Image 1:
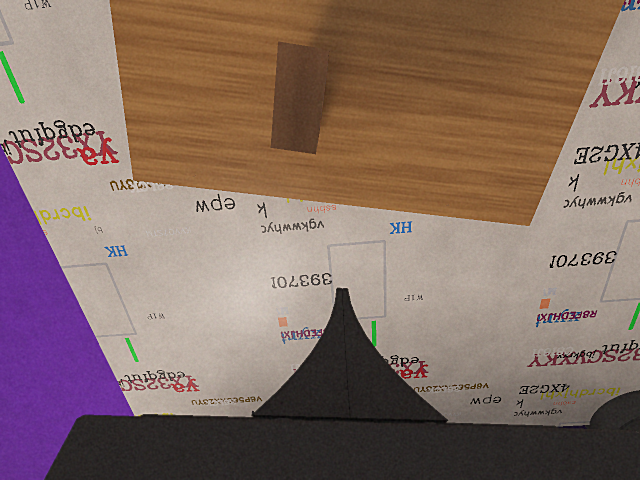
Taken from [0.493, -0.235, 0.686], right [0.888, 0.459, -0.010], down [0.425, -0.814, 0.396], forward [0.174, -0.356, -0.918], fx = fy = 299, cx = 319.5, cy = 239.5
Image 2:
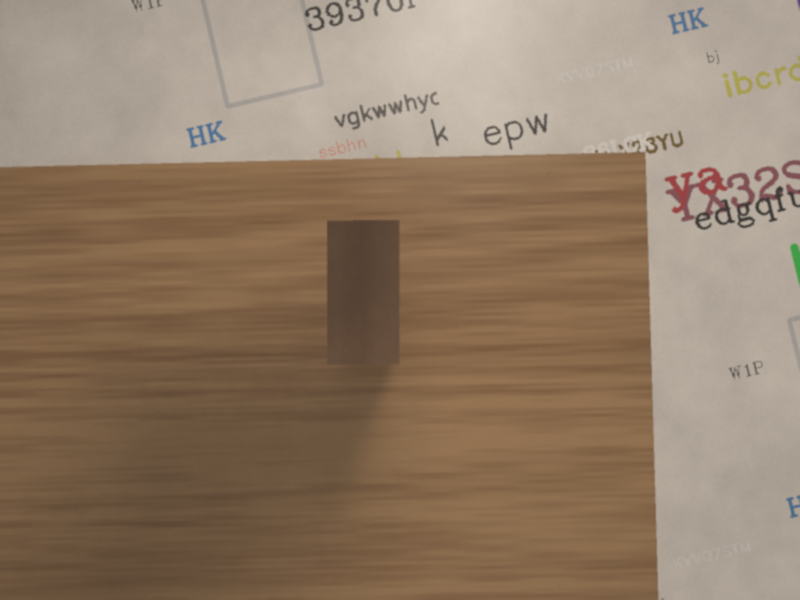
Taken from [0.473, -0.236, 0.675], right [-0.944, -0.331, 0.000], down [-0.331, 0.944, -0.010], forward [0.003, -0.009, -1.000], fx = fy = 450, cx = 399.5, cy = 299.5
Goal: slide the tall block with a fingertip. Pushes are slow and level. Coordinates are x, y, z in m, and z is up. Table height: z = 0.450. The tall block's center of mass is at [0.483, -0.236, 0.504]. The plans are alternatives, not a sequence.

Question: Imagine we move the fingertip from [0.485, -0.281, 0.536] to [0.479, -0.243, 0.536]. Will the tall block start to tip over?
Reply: Yes.

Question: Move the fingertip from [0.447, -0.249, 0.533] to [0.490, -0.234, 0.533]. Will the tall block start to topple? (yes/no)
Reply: yes
